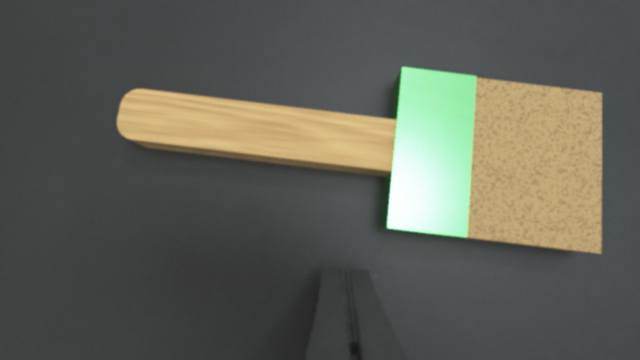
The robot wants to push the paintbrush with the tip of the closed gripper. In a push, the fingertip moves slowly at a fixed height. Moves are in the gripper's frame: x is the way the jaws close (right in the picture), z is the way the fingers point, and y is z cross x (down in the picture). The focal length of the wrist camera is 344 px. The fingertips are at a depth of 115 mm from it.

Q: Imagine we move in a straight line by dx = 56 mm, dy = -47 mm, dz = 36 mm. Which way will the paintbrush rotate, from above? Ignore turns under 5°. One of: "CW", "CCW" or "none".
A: CCW

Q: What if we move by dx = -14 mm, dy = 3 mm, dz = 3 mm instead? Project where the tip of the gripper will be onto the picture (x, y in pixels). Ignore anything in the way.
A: (303, 274)

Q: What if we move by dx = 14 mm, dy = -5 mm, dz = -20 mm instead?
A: (399, 311)

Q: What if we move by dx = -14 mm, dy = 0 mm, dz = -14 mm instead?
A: (302, 309)
